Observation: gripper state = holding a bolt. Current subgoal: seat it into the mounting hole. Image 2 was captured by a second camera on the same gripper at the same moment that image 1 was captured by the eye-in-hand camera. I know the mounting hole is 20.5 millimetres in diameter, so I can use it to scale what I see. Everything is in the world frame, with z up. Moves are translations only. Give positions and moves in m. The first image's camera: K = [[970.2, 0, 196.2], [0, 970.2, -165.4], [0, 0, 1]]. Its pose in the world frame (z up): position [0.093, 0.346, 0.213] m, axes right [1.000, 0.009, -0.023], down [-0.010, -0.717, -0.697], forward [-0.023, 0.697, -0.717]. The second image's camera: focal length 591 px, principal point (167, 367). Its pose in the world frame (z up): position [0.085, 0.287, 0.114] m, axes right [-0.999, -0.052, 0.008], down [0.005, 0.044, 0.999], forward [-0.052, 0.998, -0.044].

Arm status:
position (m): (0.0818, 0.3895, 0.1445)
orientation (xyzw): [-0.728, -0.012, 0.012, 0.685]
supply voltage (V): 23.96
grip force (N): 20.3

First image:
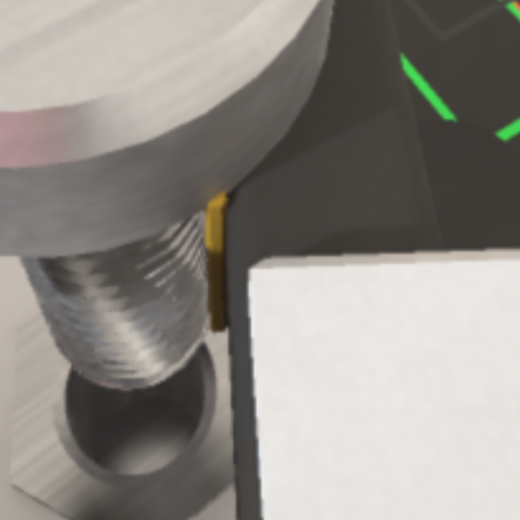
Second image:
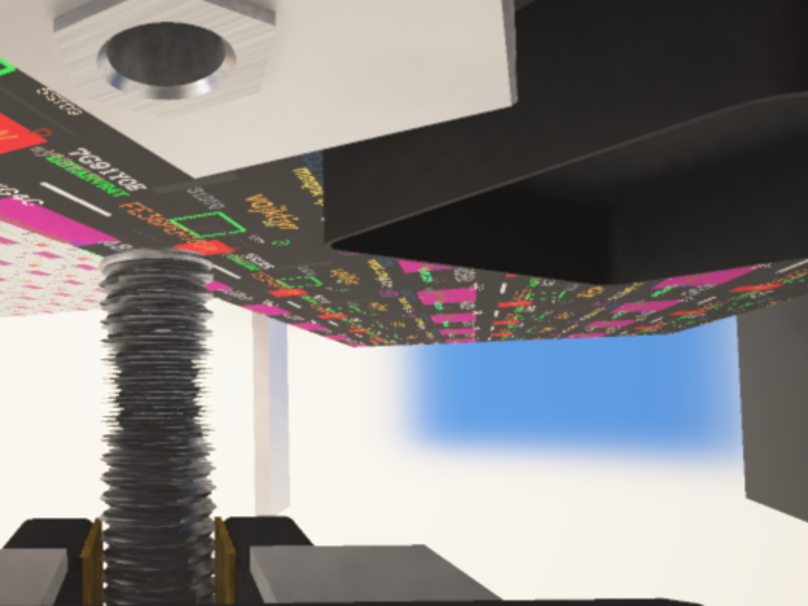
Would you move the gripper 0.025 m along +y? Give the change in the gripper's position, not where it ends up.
(0.0000, 0.0250, 0.0000)

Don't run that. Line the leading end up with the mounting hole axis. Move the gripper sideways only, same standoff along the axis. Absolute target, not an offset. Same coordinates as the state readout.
(0.0799, 0.3888, 0.1445)
